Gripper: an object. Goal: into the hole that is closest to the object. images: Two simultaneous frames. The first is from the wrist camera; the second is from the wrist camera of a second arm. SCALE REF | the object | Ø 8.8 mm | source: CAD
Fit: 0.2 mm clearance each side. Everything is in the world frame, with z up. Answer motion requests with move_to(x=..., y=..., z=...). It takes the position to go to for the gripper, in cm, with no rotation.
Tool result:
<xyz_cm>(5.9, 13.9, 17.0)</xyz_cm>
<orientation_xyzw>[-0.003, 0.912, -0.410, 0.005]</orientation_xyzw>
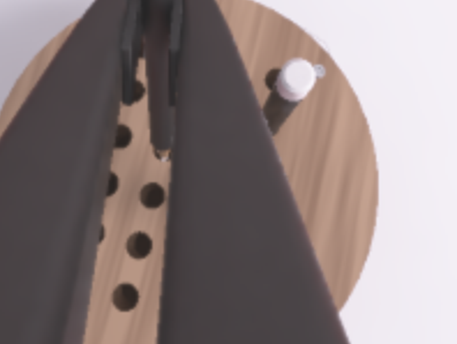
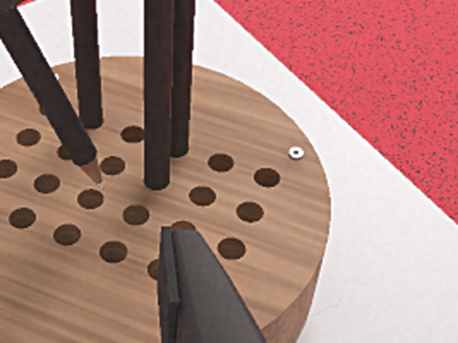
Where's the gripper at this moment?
(5.9, 13.9, 17.0)
